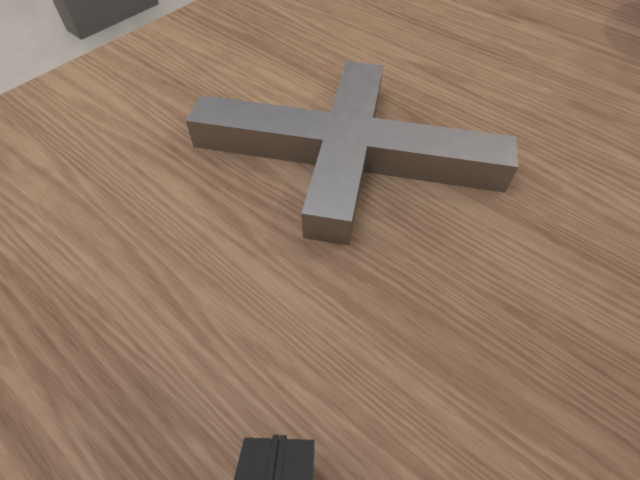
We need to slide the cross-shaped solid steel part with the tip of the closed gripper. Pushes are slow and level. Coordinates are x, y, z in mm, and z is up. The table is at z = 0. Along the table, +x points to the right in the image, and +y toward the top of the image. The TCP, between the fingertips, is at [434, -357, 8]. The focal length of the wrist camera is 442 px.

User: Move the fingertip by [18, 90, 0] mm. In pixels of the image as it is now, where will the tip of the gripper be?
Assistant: [343, 188]

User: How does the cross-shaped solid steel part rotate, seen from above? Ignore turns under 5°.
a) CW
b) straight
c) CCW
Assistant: b
